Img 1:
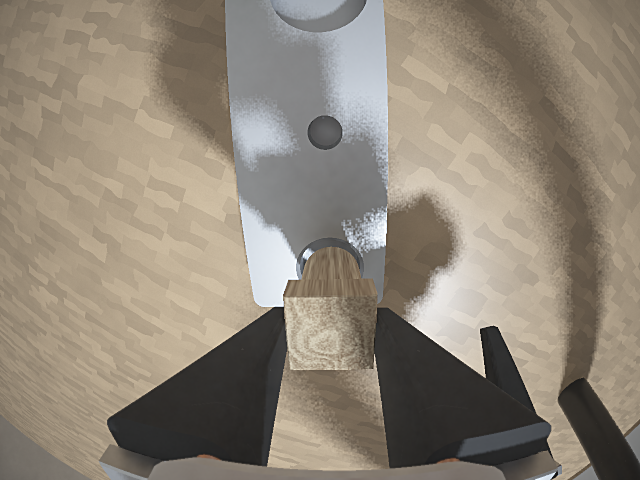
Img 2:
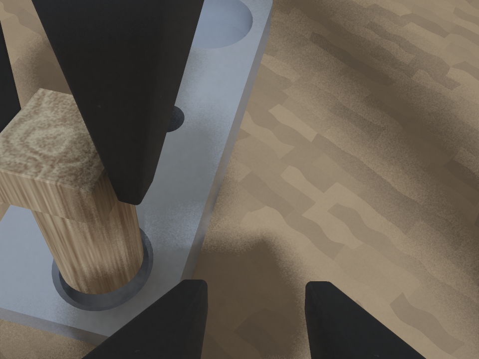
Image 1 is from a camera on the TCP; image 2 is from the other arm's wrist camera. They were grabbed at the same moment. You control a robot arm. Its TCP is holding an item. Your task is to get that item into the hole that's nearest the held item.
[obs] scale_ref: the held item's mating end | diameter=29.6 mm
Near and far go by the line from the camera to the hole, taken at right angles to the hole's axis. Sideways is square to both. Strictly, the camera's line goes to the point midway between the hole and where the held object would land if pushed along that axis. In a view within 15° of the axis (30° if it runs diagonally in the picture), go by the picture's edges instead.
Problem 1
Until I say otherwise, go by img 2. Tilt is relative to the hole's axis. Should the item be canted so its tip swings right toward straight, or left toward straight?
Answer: Right
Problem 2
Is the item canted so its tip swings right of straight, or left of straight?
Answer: Left
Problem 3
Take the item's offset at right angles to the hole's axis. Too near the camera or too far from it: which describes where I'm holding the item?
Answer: Too near the camera.
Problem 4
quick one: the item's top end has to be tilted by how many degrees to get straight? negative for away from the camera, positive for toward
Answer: +5°
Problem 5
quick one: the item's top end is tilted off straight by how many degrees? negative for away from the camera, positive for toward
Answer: -5°
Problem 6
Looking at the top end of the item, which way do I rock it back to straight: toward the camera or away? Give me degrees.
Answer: Toward the camera, 5°
